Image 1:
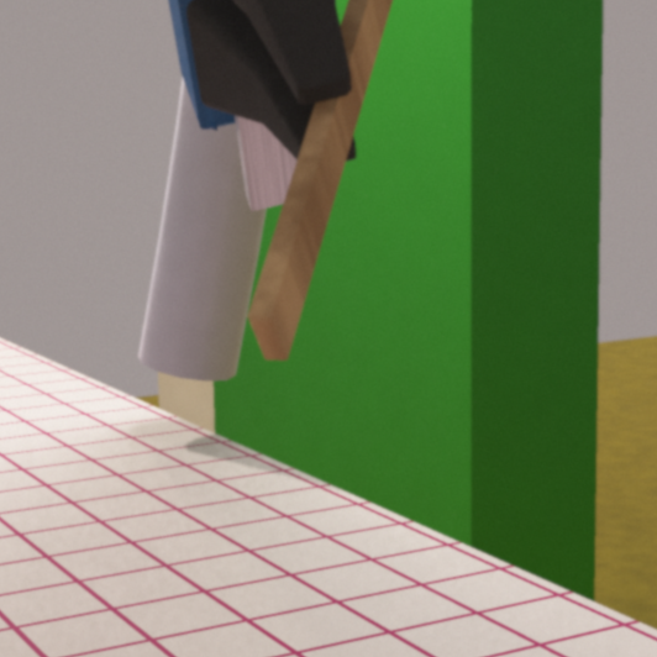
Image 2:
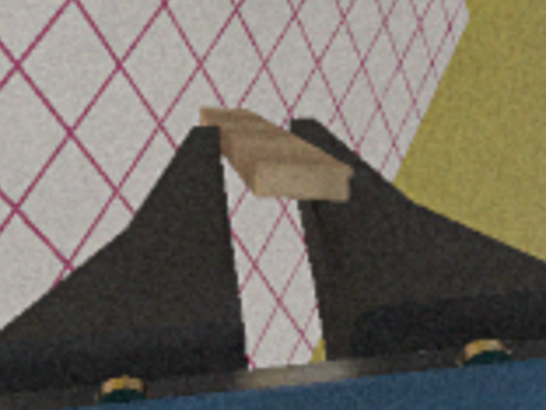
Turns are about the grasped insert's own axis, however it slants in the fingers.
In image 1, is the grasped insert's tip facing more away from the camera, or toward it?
toward

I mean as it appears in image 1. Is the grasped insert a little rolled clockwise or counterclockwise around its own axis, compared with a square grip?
counterclockwise

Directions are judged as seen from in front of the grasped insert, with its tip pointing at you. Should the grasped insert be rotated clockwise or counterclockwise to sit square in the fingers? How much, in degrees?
8.2° clockwise

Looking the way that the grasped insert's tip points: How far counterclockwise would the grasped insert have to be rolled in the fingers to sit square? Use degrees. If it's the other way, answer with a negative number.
8.2
